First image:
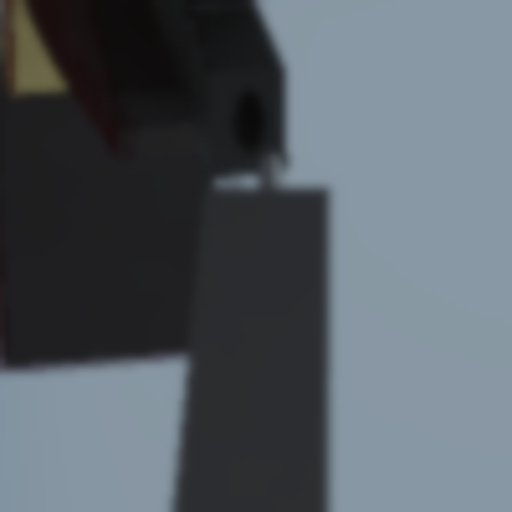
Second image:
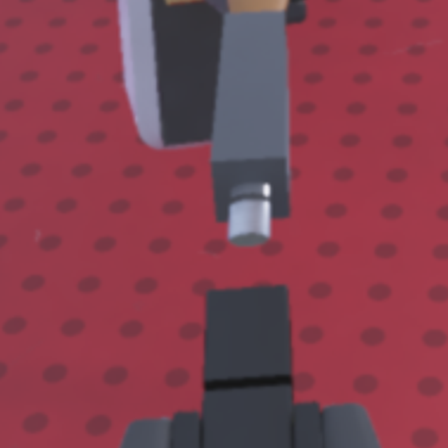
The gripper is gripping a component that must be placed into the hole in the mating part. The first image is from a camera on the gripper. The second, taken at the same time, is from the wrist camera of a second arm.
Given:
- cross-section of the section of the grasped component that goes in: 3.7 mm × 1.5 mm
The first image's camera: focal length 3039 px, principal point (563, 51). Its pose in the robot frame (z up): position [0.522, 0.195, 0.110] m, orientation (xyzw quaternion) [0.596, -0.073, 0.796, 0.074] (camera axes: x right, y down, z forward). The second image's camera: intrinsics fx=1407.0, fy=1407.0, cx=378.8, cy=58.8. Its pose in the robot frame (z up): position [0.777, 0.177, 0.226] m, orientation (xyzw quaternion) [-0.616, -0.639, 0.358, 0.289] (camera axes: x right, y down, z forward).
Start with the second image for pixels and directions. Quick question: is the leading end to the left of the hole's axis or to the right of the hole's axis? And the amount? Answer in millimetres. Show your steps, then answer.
Leading end at (248, 239), hole at (248, 307)
Gap along the axis ≈ 8.7 mm
Pushed straight in, it lands at (249, 307)
Its miss has a component of 0.2 px right
Scale that way ≈ 12.0 px/mm
Offset = 0.2 / 12.0 = 0.0 mm
Answer: 0.0 mm

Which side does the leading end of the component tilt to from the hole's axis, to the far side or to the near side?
Near side

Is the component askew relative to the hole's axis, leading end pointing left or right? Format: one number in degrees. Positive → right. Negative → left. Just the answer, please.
-1

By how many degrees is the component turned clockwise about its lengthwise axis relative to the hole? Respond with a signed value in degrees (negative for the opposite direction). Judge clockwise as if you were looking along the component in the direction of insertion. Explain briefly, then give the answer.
Across its leading end, its midline runs from (228, 240) to (269, 238)
Matched to the hole, that would run from (228, 240) to (269, 238)
So it's rolled about 0°
Answer: 0
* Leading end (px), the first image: (271, 181)
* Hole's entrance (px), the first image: (249, 122)
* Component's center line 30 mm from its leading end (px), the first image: (258, 432)
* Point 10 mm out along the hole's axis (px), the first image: (275, 190)
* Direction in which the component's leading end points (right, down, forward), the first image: [-0.07, -0.35, 0.93]
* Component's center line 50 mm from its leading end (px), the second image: (257, 29)
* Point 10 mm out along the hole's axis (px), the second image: (248, 230)
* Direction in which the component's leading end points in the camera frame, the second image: [0.07, 0.39, -0.92]
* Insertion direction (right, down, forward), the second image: [0.08, 0.54, -0.84]
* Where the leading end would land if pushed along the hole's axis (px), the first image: (249, 122)

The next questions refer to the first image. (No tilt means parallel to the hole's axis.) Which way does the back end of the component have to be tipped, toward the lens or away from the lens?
Away from the lens

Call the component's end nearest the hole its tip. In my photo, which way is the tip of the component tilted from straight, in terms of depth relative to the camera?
Away from the camera
